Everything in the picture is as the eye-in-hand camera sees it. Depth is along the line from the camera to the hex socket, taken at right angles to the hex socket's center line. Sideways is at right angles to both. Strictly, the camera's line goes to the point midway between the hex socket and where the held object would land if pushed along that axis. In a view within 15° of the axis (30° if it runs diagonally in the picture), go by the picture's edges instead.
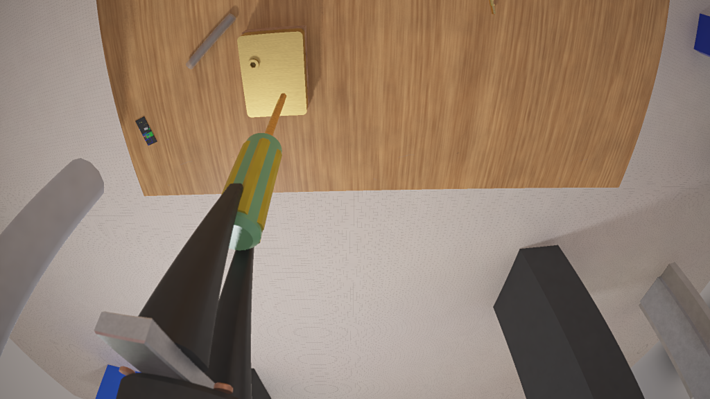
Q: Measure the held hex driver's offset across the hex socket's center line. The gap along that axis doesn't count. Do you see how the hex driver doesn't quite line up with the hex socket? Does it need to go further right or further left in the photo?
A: It needs to go further left.

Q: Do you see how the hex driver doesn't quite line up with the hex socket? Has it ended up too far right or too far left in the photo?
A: It's ended up too far right.

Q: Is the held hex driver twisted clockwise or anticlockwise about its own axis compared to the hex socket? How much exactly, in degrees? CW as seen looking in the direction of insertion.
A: Hard to tell from this view: somewhere between 13 deg clockwise and 34 deg anticlockwise. A closer look or another angle would help.

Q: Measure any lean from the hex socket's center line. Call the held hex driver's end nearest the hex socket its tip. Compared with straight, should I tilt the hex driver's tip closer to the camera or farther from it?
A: Farther from the camera.

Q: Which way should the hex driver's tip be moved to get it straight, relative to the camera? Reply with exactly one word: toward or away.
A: away

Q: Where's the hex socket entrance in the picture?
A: x=252, y=65

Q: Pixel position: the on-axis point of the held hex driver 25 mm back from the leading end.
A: x=277, y=109

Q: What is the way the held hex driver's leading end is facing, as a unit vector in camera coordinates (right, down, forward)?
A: [-0.03, -0.66, 0.75]

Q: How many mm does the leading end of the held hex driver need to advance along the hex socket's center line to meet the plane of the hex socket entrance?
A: Can't tell exactly at this size: roughly 55 to 90 mm. A closer look would settle it.

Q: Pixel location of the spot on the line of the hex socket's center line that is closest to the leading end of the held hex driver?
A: x=229, y=95

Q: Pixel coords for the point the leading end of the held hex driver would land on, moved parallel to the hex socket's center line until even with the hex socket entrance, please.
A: x=295, y=65
